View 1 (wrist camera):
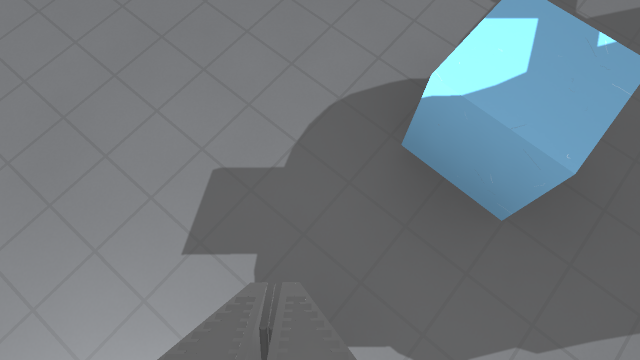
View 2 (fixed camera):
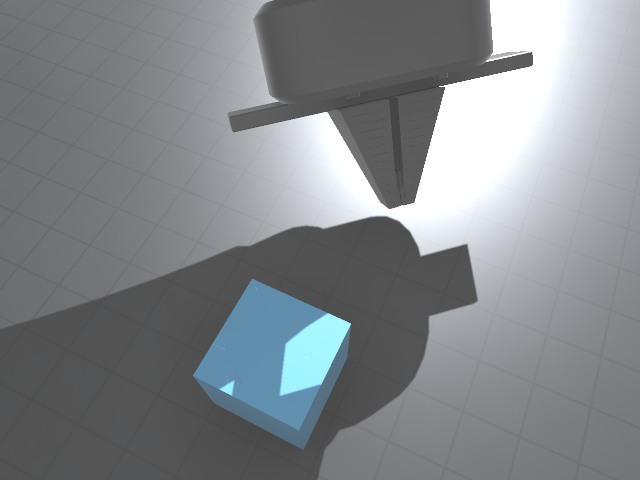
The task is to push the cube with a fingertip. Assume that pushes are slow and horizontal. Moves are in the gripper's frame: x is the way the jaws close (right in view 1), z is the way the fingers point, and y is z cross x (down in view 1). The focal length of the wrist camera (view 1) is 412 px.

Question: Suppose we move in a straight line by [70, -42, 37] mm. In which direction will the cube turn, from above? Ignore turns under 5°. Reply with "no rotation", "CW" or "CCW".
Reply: no rotation
